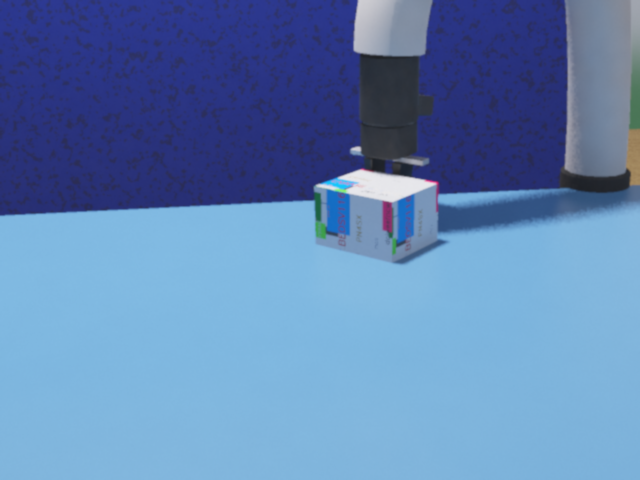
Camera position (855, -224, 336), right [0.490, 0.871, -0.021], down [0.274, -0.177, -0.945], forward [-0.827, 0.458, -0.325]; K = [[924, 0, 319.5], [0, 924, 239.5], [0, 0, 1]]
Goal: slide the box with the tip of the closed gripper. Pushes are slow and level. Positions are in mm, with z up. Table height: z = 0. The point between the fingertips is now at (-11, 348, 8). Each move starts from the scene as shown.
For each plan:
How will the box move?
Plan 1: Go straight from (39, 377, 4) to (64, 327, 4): It slides, and turns clockwise by about 10° (seen from above).
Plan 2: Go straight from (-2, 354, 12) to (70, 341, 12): It slides, and turns clockwise by about 15° (seen from above).
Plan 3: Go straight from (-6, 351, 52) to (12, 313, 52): It slides, and turns counterclockwise by about 10° (seen from above).
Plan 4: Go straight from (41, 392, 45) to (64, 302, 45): It slides, and turns clockwise by about 30° (seen from above).
